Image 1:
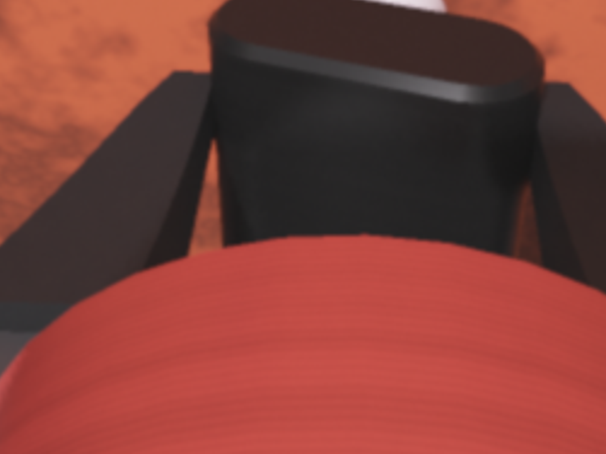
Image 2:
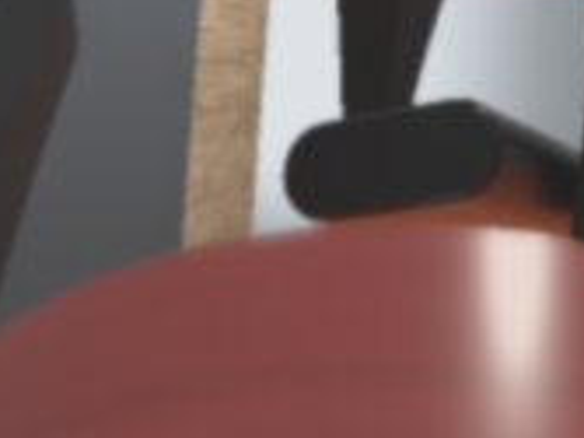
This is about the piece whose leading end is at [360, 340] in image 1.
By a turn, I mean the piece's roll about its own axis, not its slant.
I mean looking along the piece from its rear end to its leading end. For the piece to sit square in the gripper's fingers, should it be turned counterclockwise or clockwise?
Counterclockwise
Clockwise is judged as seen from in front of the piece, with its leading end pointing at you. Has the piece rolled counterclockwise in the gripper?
Yes
